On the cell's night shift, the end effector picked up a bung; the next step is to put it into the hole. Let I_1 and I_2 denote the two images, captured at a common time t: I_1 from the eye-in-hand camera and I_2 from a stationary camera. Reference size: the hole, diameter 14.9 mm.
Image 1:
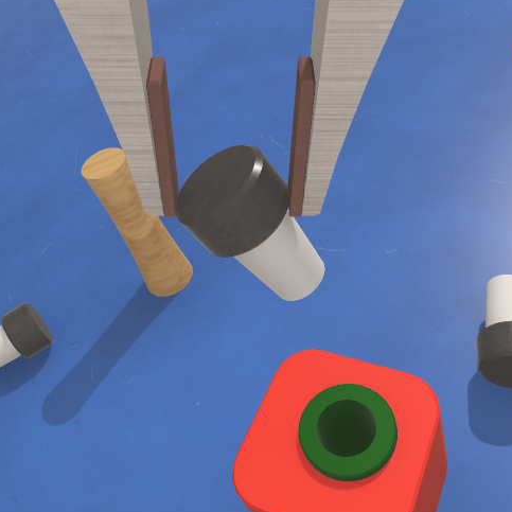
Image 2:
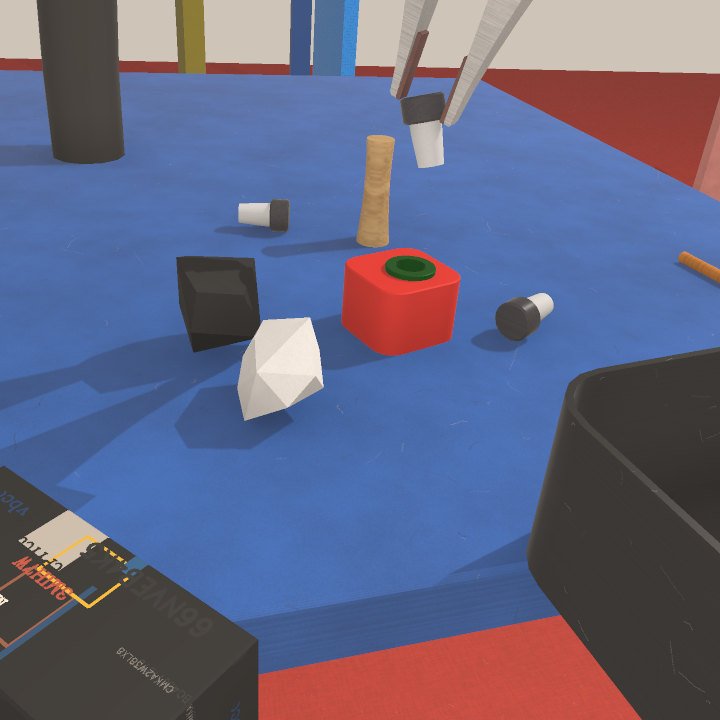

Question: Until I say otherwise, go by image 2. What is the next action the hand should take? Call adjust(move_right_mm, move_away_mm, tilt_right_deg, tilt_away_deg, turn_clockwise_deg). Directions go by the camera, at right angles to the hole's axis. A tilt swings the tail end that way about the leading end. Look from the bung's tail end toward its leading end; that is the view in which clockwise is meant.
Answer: adjust(-4.2, -11.0, 15, -11, 0)
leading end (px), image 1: x=300, y=277
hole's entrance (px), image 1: x=346, y=427
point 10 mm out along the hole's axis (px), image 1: x=338, y=408
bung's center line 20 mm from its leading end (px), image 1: x=247, y=218
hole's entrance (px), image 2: x=410, y=265
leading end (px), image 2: x=431, y=165
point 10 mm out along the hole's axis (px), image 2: x=412, y=245
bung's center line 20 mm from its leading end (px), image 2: x=425, y=120
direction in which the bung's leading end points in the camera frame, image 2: [0.17, 0.93, 0.32]
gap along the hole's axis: 45.4 mm
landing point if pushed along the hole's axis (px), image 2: x=420, y=257
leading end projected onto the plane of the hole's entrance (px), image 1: x=338, y=385
